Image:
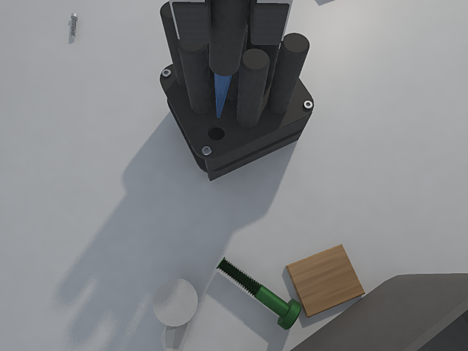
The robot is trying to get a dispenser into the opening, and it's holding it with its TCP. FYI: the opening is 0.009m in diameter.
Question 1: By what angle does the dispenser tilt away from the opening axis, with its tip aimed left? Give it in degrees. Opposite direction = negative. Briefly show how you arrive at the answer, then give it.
Tip at [218, 116]
50 mm back along its center line: [226, 41]
If it were straight, that would be at [214, 41]
The difference has a component of 12.3 px right
At about 2.94 px/mm, that's 12.3 / 2.94 = 4.2 mm
Its upper end leans asin(4.2 / 50) = 5° that way, so its tip points left
So: +5
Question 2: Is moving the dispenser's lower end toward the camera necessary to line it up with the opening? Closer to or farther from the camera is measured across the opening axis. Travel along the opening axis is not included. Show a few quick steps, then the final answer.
Tip at [218, 116], opening at [216, 132]
Gap along the axis ≈ 8.4 mm
Pushed straight in, it lands at [218, 125]
Its miss has a component of 7.3 px away from the camera
Scale that way ≈ 1.71 px/mm
Offset = 7.3 / 1.71 = 4.3 mm
So: Yes
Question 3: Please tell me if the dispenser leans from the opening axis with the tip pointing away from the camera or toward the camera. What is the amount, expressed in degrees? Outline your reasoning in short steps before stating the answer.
If it were straight, the dispenser would be seen about 30° from end-on
It's seen about 31° from end-on
Its upper end leans 31 - 30 = 1° away from the camera, so its tip points toward the camera
So: 1 degree toward
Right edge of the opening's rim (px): [225, 132]
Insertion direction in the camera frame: [-0.02, 0.32, 0.95]
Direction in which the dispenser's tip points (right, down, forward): [-0.10, 0.33, 0.94]
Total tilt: 5 degrees
